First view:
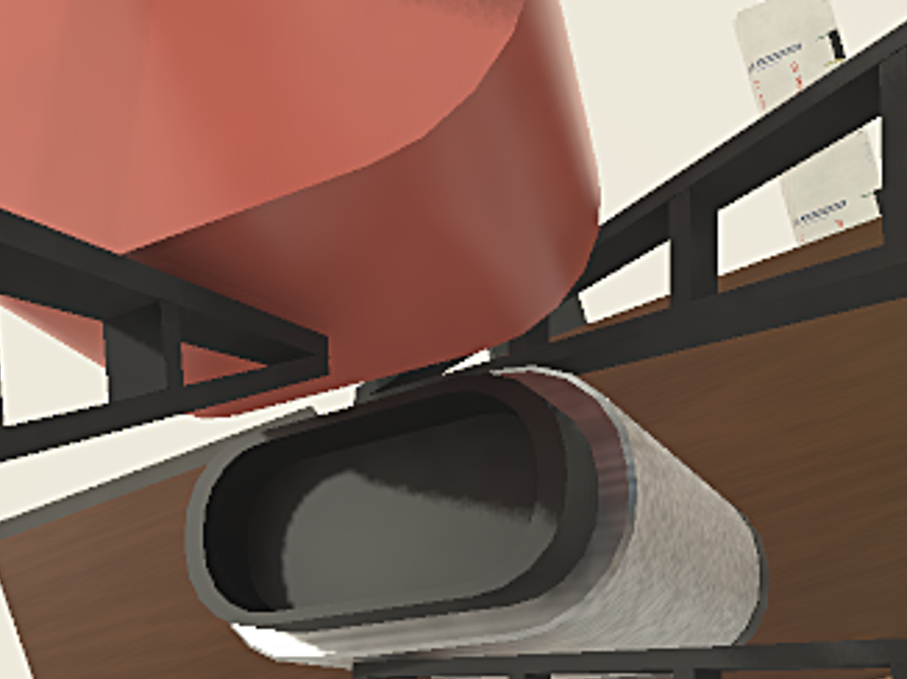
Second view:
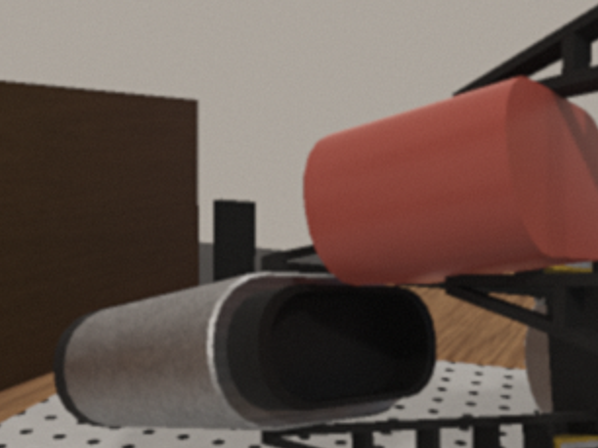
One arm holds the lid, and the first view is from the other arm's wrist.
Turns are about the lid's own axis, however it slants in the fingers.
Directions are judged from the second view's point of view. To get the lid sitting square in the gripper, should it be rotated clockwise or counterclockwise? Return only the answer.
clockwise

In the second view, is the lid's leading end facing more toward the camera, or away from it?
away
